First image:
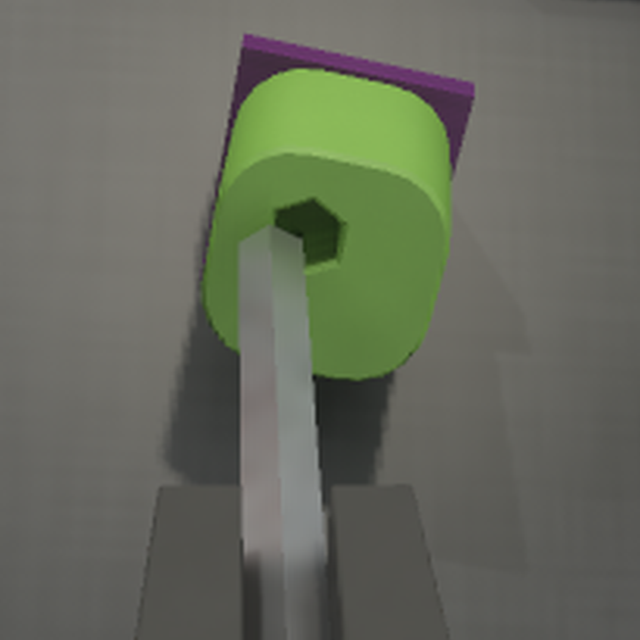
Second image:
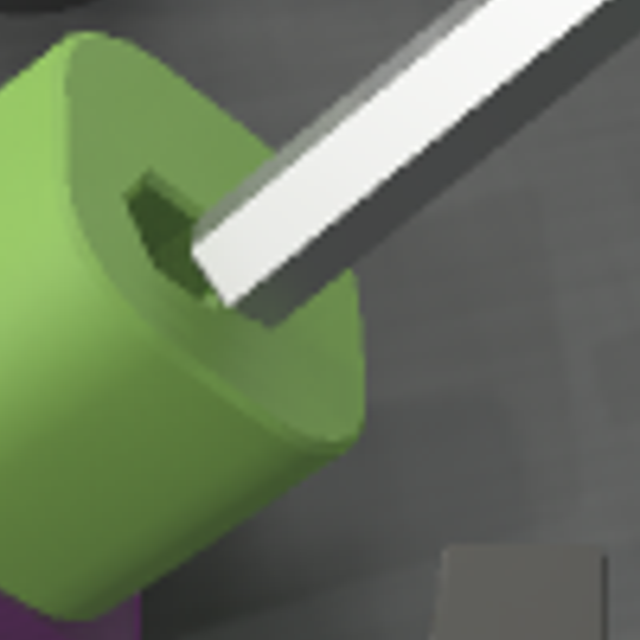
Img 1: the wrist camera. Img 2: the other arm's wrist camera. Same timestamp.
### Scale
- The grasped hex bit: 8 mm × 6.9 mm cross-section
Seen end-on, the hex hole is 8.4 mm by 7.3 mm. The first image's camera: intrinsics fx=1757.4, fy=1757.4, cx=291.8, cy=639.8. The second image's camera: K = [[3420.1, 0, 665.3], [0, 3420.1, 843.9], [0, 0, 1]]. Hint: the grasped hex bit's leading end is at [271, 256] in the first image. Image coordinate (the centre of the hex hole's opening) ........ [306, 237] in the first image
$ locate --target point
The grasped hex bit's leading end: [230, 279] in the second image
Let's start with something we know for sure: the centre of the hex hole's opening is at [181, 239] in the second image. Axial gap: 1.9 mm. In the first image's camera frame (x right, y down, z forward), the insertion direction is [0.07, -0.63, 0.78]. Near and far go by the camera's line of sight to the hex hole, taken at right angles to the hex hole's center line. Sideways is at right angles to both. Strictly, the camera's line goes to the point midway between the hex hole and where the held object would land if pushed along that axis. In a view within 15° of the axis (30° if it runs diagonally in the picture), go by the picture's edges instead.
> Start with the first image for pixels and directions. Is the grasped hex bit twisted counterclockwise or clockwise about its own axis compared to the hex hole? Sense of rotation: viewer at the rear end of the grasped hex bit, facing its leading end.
counterclockwise
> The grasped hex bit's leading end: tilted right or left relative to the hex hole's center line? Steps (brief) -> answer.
Leading end at [271, 256]
50 mm back along its center line: [282, 528]
If it were straight, that would be at [227, 520]
The difference has a component of 55.4 px right
At about 11.59 px/mm, that's 55.4 / 11.59 = 4.8 mm
Its rear end leans asin(4.8 / 50) = 6° that way, so its leading end points left
So: left
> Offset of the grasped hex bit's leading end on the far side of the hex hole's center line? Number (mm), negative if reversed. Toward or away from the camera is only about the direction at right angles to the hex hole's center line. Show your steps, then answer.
The first image: leading end at [271, 256], hex hole at [306, 237]
The second image: leading end at [230, 279], hex hole at [181, 239]
Let g be the gap along the axis, d the offset away from the first image's camera, and s the offset to the right in the first image
s ≈ -3.4 mm
In the first image it looks 2.4 mm out along the axis: 0.44 g + 0.9 d + 0.02 s = 2.4
In the second image it looks 0.9 mm out along the axis: 0.88 g + 0.28 d + 0.37 s = 0.9
Solving: g = 1.9 mm, d = 1.8 mm
So: 1.8
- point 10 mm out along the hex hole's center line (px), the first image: [300, 280]
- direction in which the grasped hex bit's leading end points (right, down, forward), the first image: [-0.03, -0.64, 0.77]
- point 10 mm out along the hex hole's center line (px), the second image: [302, 150]
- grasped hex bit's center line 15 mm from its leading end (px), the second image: [413, 128]
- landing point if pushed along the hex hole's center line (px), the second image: [207, 295]
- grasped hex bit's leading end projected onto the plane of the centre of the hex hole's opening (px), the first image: [272, 248]
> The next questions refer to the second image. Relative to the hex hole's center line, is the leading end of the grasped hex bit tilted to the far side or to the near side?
near side
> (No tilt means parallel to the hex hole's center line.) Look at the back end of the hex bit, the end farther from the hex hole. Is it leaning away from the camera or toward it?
Away
